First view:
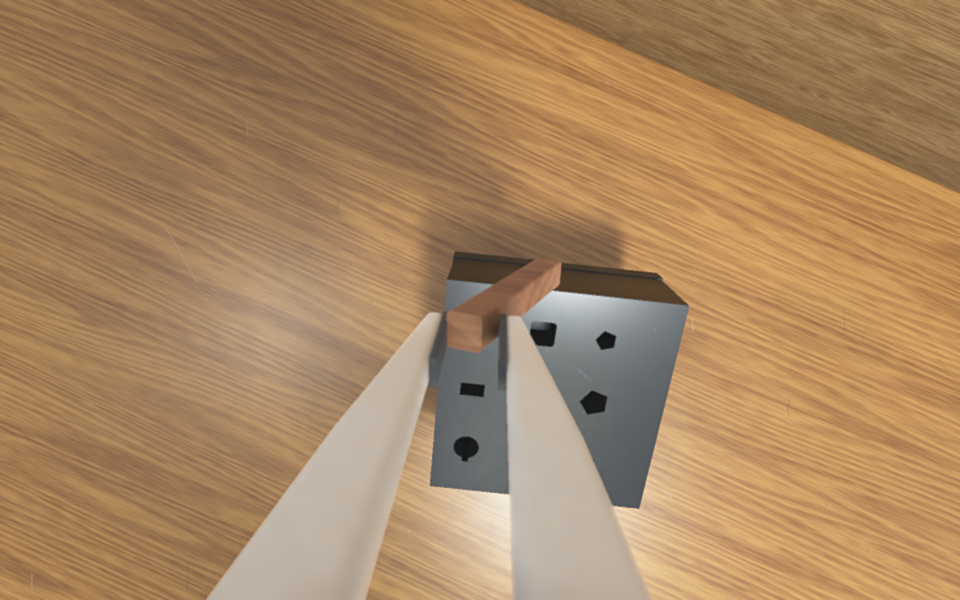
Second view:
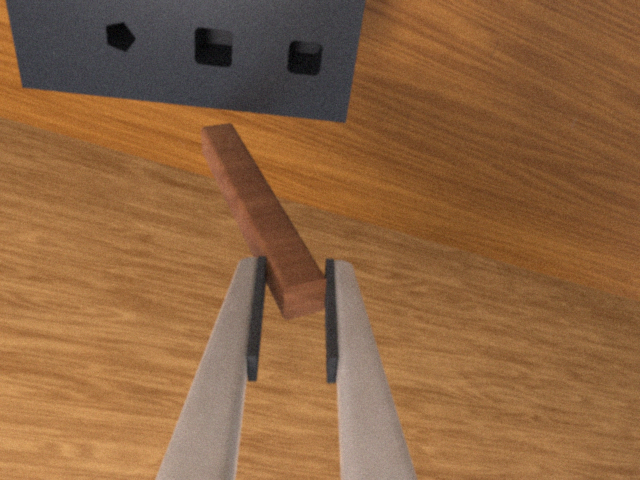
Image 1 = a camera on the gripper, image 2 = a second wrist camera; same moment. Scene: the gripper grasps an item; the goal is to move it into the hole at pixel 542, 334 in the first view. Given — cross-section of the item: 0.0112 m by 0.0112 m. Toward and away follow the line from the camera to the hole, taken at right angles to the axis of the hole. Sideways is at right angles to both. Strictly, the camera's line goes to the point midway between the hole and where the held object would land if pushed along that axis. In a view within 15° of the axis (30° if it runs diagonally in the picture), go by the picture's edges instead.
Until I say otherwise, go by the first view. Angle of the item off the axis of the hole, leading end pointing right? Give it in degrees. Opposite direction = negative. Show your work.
Leading end at [547, 271]
50 mm back along its center line: [505, 302]
If it were straight, that would be at [561, 311]
The difference has a component of 51.8 px left
At about 2.98 px/mm, that's 51.8 / 2.98 = 17.4 mm
Its back end leans asin(17.4 / 50) = 20° that way, so its leading end points right
Answer: 20
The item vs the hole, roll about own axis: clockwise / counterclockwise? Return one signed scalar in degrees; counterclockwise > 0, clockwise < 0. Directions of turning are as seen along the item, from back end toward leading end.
4
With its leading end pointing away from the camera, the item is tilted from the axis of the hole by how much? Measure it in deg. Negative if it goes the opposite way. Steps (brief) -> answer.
Leading end at [547, 271]
50 mm back along its center line: [505, 302]
If it were straight, that would be at [561, 311]
The difference has a component of 19.1 px closer to the camera
At about 2.8 px/mm, that's 19.1 / 2.8 = 6.8 mm
Its back end leans asin(6.8 / 50) = 8° that way, so its leading end points farther from the camera
Answer: 8
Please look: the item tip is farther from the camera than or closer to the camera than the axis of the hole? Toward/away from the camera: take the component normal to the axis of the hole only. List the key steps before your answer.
The first view: leading end at [547, 271], hole at [542, 334]
The second view: leading end at [217, 139], hole at [213, 47]
Let g be the gap along the axis, d the offset away from the first view's camera, and s the offset to the right in the first view
s ≈ 9.0 mm
In the first view it looks -25.5 mm out along the axis: 0.39 g + 0.92 d - 0.05 s = -25.5
In the second view it looks 27.2 mm out along the axis: 0.36 g - 0.7 d + 0.61 s = 27.2
Solving: g = 4.0 mm, d = -28.9 mm
Answer: Closer
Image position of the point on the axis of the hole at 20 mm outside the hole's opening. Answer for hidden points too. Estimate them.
[546, 352]
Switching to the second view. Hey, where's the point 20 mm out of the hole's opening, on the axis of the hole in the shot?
[204, 71]
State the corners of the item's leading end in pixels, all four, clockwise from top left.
[200, 126], [233, 122], [234, 151], [202, 156]
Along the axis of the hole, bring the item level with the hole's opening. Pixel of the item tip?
[219, 134]
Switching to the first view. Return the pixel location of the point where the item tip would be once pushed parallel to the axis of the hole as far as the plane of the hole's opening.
[547, 269]
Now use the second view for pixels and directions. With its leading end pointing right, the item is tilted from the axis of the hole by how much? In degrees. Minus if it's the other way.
-21
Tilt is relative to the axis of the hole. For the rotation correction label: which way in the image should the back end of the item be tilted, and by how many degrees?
Left, 21°
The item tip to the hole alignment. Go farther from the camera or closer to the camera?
Closer
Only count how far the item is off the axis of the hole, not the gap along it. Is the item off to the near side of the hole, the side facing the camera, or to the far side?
far
